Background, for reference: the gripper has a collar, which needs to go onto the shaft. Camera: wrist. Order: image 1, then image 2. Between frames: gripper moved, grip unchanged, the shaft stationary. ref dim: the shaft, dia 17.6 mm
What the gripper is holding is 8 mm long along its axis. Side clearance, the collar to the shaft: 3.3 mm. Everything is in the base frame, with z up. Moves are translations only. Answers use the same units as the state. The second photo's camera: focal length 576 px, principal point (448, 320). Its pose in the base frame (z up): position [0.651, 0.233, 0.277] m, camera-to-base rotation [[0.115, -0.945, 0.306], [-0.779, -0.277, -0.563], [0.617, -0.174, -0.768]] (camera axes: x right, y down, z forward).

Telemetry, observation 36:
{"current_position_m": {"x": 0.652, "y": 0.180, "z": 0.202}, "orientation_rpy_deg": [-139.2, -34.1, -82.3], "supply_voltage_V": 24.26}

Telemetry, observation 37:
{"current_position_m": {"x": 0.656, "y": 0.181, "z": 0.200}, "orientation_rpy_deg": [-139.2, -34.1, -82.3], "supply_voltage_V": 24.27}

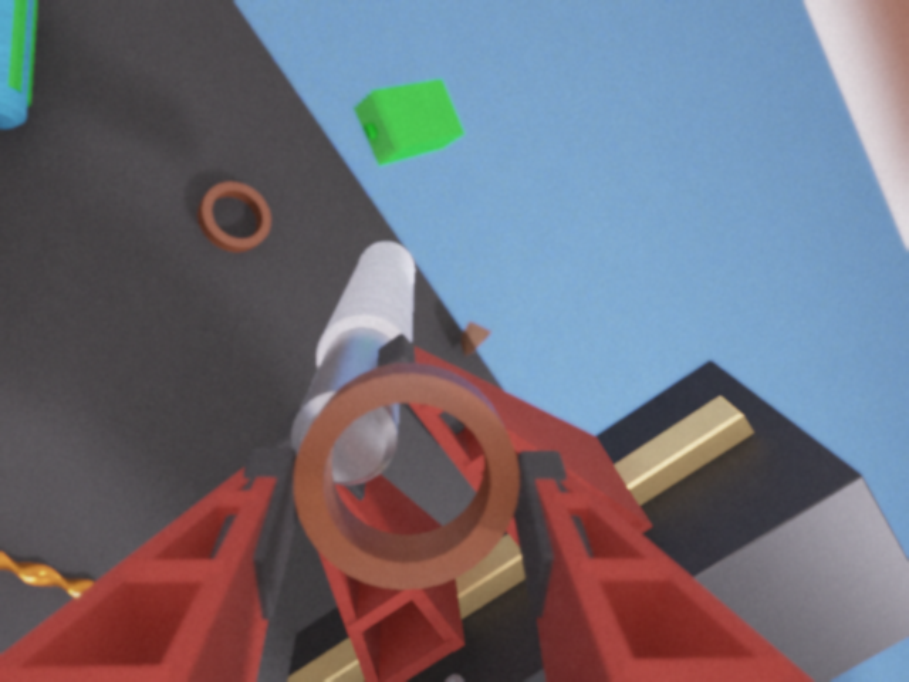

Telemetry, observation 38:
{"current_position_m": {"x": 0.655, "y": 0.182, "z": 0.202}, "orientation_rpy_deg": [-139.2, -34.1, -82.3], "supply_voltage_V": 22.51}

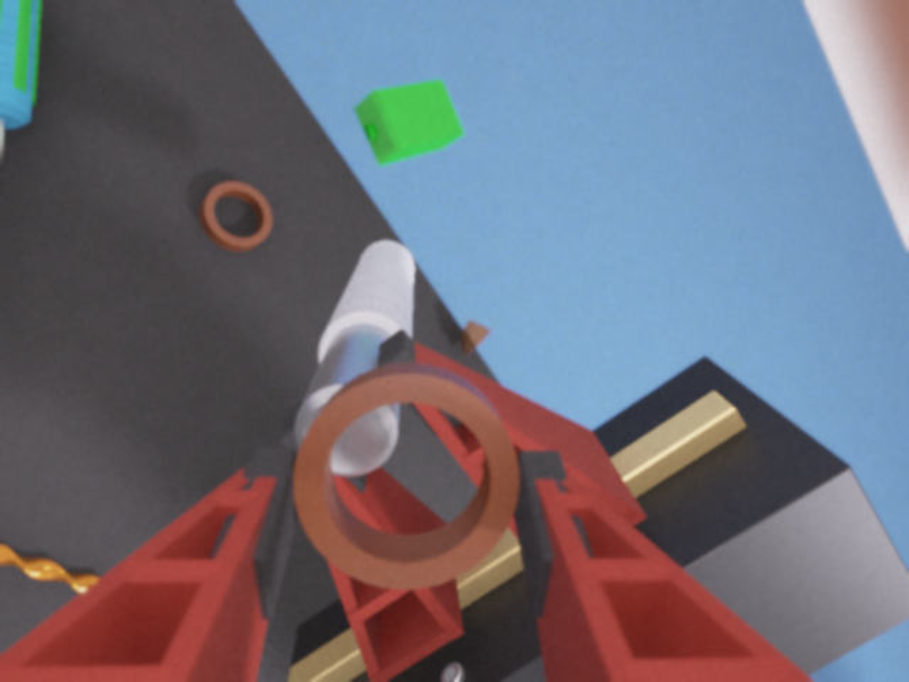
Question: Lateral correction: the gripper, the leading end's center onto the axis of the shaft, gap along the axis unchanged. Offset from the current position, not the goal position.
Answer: {"x": -0.001, "y": 0.009, "z": -0.006}

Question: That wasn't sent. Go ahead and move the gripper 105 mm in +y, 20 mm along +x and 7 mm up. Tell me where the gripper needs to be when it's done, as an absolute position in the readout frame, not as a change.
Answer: {"x": 0.675, "y": 0.287, "z": 0.209}
